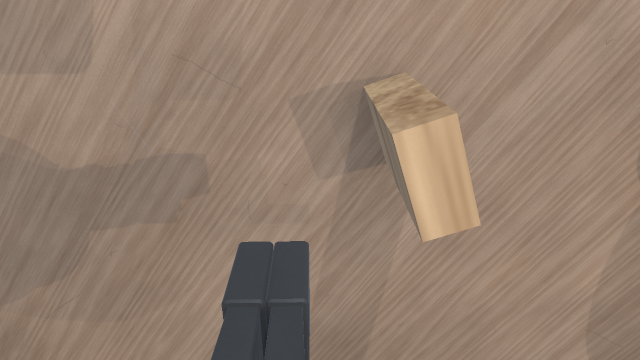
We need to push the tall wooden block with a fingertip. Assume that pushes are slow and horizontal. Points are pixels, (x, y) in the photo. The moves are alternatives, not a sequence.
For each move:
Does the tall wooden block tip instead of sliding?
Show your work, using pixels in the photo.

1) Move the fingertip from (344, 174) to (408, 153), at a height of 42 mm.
Center of mass: (412, 144)
The push is 42 mm up, and the edge of the base is 10 mm past the center of mass.
Tipping takes table friction over about 0.2, and most tables have more.
Answer: Yes

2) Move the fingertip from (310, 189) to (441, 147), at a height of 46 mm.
Center of mass: (412, 144)
The push is 46 mm up, and the edge of the base is 10 mm past the center of mass.
Tipping takes table friction over about 0.2, and most tables have more.
Answer: Yes
